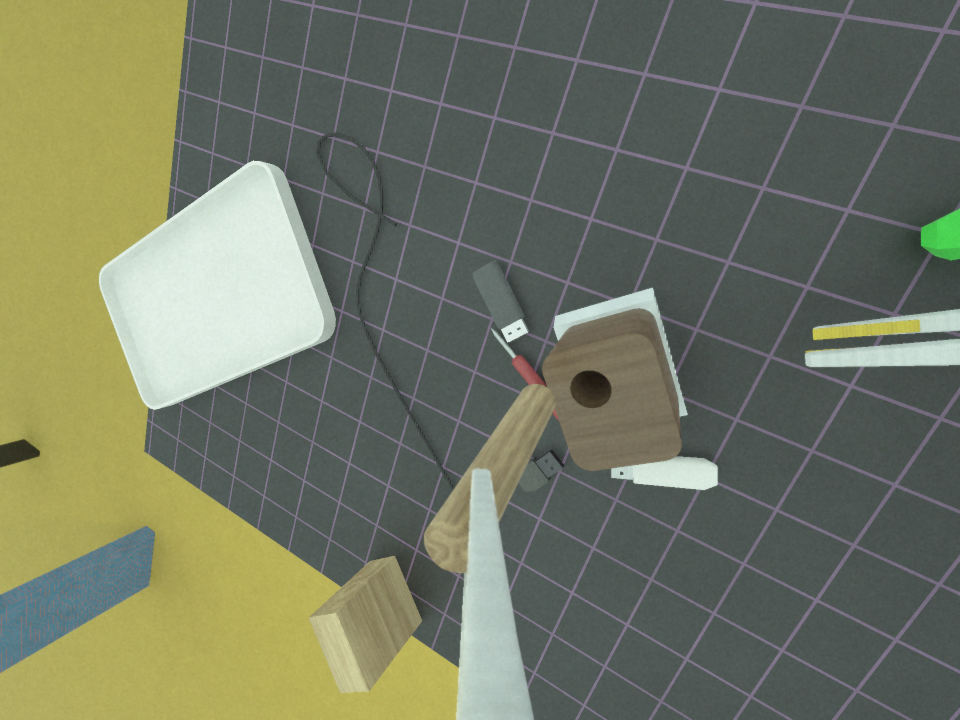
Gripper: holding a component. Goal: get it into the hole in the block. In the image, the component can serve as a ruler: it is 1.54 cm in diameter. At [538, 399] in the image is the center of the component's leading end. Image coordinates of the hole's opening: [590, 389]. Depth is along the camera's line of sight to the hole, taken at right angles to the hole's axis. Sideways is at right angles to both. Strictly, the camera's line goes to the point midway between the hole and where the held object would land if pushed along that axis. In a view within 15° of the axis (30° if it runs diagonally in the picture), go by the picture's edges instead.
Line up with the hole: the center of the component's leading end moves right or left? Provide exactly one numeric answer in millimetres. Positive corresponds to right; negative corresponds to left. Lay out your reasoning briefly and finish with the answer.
Tip at [538, 399], hole at [590, 389]
Gap along the axis ≈ 20.9 mm
Pushed straight in, it lands at [549, 381]
Its miss has a component of 40.6 px left
Scale that way ≈ 2.24 px/mm
Offset = 40.6 / 2.24 = 18.1 mm
So: +18.1
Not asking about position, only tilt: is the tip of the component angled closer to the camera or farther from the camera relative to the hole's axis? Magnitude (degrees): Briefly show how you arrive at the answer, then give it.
Tip at [538, 399]
50 mm back along its center line: [502, 460]
If it were straight, that would be at [502, 458]
The difference has a component of 1.5 px farther from the camera
At about 2.53 px/mm, that's 1.5 / 2.53 = 0.6 mm
Its tail end leans asin(0.6 / 50) = 1° that way, so its tip points closer to the camera
So: closer, 1°
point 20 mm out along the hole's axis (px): [583, 407]
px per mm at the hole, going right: 2.3
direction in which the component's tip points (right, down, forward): [0.34, -0.33, 0.88]
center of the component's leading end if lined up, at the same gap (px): [583, 408]
